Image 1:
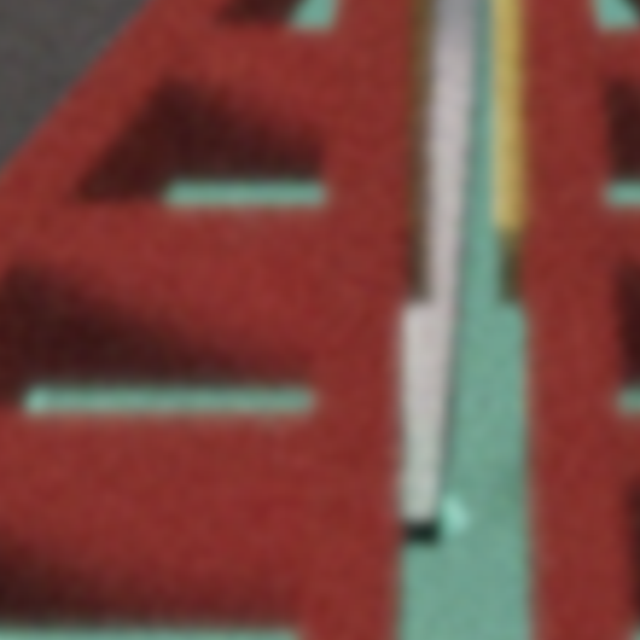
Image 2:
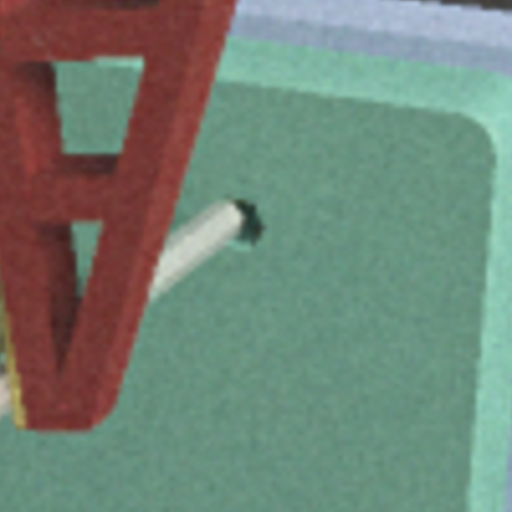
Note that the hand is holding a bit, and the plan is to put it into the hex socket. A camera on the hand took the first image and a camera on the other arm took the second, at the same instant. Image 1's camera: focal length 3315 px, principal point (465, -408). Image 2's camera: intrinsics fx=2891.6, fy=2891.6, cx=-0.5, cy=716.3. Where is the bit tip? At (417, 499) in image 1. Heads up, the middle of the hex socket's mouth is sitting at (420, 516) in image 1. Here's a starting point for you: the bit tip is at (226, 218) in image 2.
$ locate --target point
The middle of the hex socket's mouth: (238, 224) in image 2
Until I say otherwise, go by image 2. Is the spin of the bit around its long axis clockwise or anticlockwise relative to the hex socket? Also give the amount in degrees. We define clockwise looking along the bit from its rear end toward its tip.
Hard to tell from this view: probably between 6 degrees clockwise and 23 degrees anticlockwise. I'd look again from closer, or from another side.
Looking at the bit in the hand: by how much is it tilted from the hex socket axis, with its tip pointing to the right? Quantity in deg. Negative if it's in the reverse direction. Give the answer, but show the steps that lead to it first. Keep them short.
Tip at (226, 218)
30 mm back along its center line: (54, 349)
If it were straight, that would be at (75, 353)
The difference has a component of 22.0 px to the left
At about 12.55 px/mm, that's 22.0 / 12.55 = 1.8 mm
Its rear end leans asin(1.8 / 30) = 3° that way, so its tip points to the right
So: 3
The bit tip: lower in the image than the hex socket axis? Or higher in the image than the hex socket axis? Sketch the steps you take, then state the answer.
Tip at (226, 218), hex socket at (238, 224)
Gap along the axis ≈ 2.5 mm
Pushed straight in, it lands at (237, 208)
Its miss has a component of 15.6 px toward the top of the picture
Scale that way ≈ 11.47 px/mm
Offset = 15.6 / 11.47 = 1.4 mm
So: Higher
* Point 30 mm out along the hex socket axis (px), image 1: (420, 44)
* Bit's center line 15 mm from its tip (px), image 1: (435, 272)
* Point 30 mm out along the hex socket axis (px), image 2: (90, 357)
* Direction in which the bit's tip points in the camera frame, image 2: [0.48, -0.45, 0.75]
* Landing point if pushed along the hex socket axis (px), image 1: (417, 536)
